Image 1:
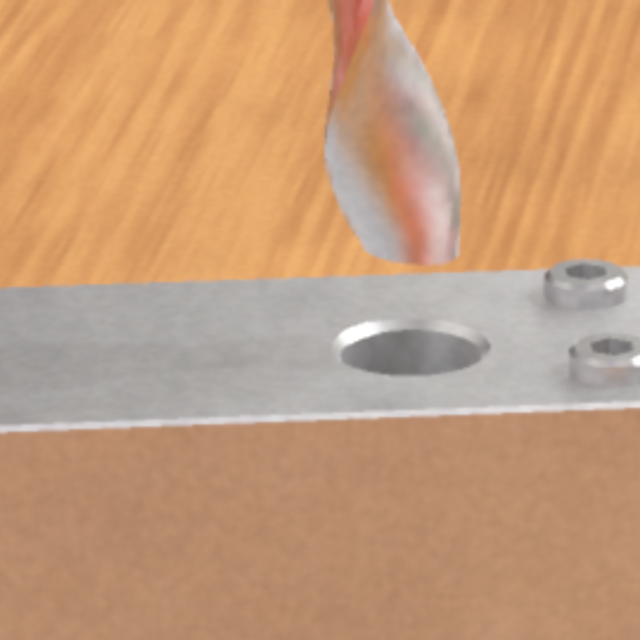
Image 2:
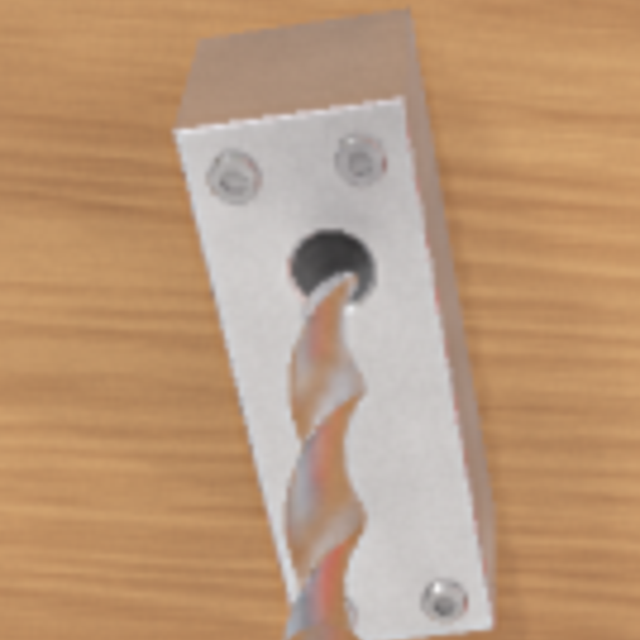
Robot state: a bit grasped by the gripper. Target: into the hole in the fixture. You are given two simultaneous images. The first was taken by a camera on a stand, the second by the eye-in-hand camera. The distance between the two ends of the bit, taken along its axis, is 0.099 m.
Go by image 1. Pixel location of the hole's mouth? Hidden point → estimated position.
[411, 347]
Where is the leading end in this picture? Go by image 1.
[409, 249]
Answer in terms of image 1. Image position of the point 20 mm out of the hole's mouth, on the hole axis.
[407, 45]
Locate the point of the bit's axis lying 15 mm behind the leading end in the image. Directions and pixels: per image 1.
[363, 27]
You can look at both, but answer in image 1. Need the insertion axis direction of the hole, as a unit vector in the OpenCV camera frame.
[-0.03, 0.90, 0.43]
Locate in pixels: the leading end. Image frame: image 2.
[328, 298]
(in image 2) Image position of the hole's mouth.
[332, 272]
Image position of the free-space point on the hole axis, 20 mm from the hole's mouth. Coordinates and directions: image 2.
[321, 355]
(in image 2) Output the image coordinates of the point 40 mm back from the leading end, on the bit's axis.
[326, 547]
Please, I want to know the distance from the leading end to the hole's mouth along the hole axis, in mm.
7 mm
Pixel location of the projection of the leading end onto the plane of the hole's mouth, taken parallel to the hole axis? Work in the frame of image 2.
[332, 272]
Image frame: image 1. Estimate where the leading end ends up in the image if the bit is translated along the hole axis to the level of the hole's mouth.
[411, 347]
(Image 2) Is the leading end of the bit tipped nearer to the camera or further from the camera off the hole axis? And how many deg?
nearer, 10°
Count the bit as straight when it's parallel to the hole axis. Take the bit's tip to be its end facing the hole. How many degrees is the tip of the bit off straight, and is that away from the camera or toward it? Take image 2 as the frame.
10°, toward the camera
